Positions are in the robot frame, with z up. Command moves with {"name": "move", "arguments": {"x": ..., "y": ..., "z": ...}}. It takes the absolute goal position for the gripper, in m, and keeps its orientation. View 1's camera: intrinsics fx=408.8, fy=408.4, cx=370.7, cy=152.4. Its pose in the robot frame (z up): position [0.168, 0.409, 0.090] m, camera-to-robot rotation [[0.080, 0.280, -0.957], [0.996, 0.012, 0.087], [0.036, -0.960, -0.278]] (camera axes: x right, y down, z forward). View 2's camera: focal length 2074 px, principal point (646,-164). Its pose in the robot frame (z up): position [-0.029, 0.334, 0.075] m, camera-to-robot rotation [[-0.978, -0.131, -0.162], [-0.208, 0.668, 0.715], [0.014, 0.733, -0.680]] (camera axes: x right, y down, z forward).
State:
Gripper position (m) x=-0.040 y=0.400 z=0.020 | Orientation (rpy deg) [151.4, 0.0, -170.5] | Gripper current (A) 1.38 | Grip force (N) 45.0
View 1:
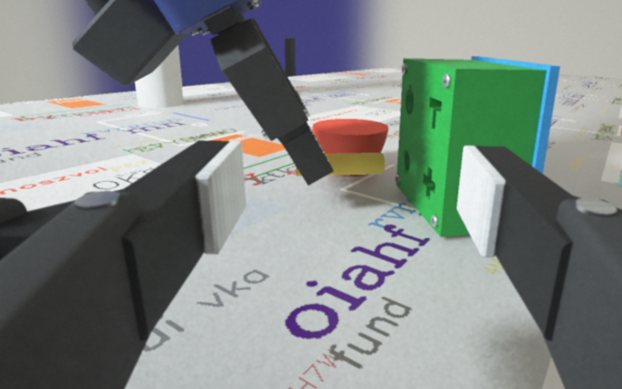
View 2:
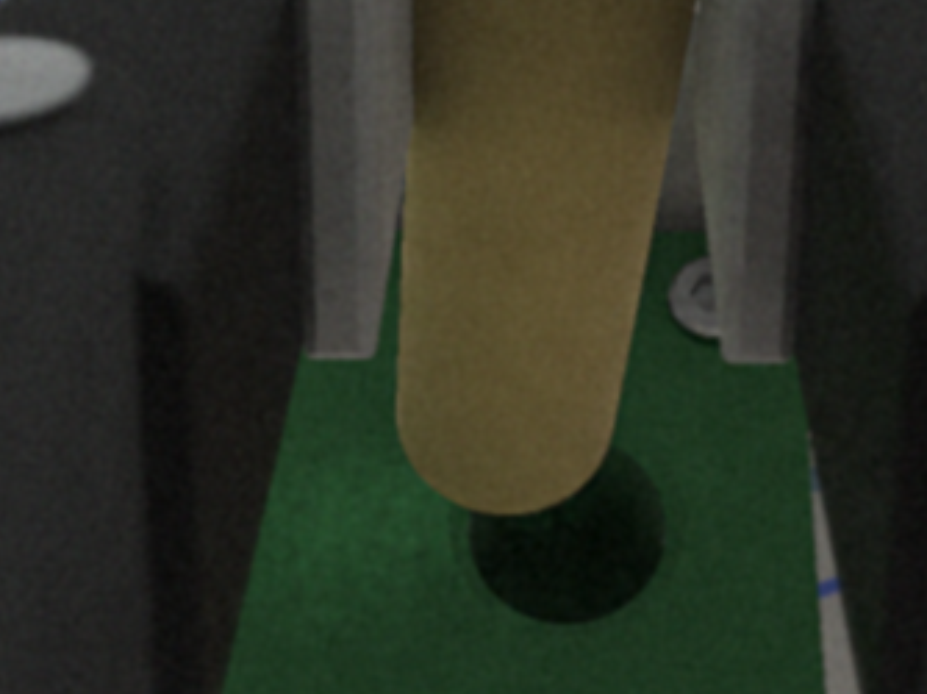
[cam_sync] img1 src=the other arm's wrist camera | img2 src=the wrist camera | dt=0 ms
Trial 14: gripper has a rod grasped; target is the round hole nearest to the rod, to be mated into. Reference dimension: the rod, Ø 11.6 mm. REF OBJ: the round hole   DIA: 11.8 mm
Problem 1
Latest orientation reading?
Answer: [151.4, 0.0, -170.5]
